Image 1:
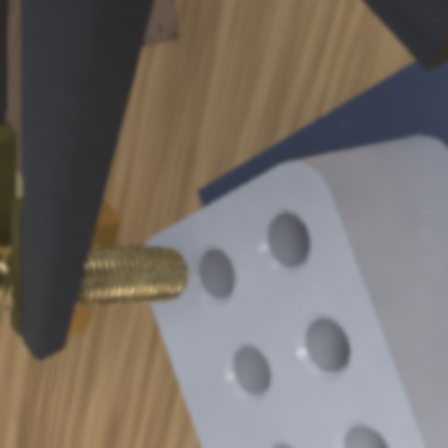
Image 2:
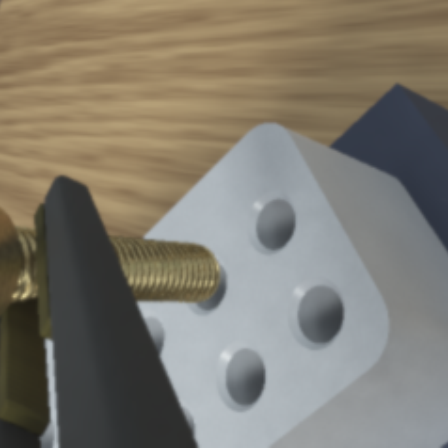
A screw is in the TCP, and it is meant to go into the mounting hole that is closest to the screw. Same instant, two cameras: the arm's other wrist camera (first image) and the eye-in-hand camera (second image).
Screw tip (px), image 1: [166, 274]
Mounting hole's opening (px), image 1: [283, 241]
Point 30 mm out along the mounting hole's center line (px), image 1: [166, 272]
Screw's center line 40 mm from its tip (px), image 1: [15, 277]
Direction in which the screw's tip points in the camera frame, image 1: [0.67, -0.07, 0.74]
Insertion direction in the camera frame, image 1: [0.82, -0.24, 0.52]
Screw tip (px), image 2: [196, 272]
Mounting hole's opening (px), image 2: [315, 312]
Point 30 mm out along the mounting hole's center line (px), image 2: [197, 274]
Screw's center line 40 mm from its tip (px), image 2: [41, 264]
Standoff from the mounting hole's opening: 29.6 mm
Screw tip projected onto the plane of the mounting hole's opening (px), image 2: [312, 310]
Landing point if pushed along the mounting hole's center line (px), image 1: [281, 244]
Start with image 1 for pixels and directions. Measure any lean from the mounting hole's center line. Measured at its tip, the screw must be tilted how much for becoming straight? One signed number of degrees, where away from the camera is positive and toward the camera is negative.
-17°
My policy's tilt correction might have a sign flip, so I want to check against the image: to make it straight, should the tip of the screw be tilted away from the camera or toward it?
The tip should be tilted toward the camera.
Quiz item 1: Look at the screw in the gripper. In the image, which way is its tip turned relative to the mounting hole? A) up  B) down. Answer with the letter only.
B
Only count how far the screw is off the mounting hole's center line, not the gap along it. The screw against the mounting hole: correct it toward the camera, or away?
toward the camera
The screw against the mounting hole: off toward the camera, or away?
away
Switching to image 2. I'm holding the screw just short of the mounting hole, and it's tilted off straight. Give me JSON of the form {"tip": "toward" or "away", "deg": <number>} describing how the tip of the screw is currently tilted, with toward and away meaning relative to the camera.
{"tip": "away", "deg": 17}
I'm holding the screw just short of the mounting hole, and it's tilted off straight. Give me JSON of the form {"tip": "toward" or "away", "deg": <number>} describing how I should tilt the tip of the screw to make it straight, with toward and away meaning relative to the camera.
{"tip": "toward", "deg": 17}
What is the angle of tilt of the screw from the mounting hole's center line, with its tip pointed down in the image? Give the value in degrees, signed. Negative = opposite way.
-8
